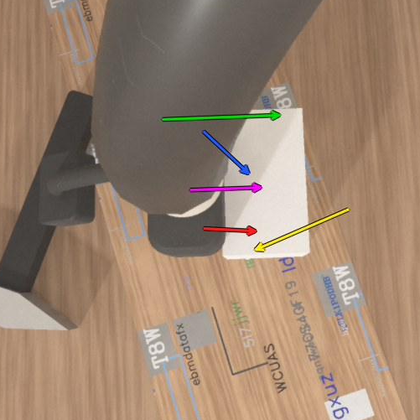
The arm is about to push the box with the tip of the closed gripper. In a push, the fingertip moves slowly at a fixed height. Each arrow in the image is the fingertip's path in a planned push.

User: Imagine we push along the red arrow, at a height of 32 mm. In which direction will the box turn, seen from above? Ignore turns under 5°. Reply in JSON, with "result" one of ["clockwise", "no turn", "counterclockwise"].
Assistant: {"result": "counterclockwise"}
